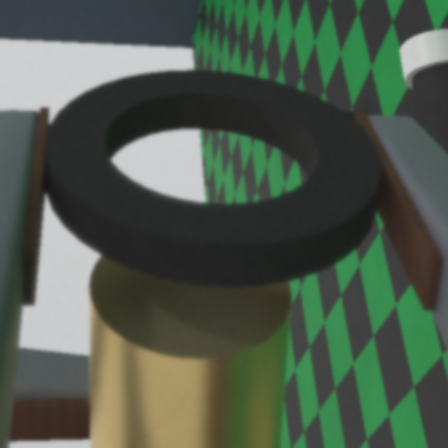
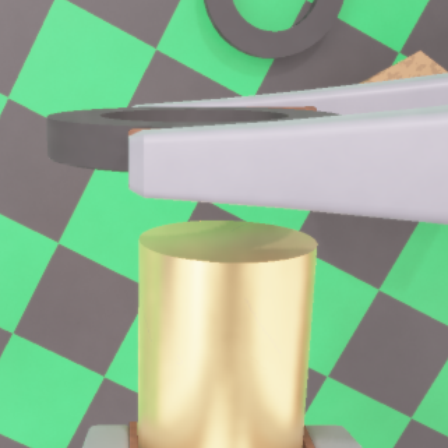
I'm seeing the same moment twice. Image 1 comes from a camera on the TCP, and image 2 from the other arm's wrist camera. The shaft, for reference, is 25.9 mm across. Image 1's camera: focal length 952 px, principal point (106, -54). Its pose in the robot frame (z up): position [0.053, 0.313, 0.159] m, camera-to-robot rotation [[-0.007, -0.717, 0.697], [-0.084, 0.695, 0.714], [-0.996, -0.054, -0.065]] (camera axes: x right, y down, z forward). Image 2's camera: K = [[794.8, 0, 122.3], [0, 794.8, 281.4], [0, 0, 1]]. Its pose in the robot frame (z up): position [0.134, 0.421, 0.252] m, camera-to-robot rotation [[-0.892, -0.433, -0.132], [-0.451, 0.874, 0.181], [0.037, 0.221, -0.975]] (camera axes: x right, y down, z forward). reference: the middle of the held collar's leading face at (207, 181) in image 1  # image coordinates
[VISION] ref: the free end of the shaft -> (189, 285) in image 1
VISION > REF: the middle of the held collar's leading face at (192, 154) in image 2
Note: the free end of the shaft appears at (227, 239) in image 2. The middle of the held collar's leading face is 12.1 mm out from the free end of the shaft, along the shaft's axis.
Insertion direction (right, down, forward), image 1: [0.00, 0.95, 0.32]
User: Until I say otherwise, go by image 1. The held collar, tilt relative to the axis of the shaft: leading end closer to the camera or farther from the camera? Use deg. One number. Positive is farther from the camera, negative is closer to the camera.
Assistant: 0
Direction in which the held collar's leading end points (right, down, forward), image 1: [-0.02, 0.95, 0.32]
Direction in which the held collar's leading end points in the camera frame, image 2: [0.00, 0.96, 0.27]
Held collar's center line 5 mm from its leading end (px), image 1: (210, 147)
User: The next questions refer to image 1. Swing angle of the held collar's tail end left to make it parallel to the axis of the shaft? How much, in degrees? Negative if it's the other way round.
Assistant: 1
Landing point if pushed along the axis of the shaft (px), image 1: (204, 259)
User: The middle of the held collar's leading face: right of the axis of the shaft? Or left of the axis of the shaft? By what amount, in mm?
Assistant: Right, 2 mm
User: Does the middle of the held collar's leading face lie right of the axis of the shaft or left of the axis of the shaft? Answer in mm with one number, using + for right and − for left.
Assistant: 2
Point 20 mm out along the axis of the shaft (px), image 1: (194, 148)
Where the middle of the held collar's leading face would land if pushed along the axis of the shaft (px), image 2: (190, 235)
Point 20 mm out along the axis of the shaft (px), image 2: (232, 100)
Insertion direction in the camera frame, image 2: [0.00, 0.96, 0.29]
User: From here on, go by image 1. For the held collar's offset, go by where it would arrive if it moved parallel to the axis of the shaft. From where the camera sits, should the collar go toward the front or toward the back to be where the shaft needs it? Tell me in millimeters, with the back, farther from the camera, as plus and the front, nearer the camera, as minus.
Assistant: -5 mm
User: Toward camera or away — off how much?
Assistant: 5 mm away from the camera.
